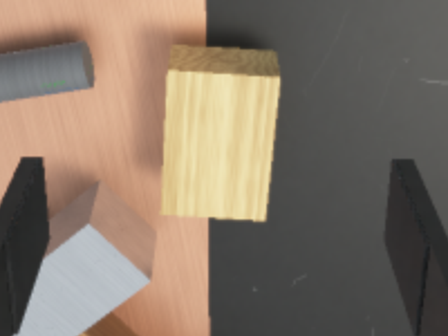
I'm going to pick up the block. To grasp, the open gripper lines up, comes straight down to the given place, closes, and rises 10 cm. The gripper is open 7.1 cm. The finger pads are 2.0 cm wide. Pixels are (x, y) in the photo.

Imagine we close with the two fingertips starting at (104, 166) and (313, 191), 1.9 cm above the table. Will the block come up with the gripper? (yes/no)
yes
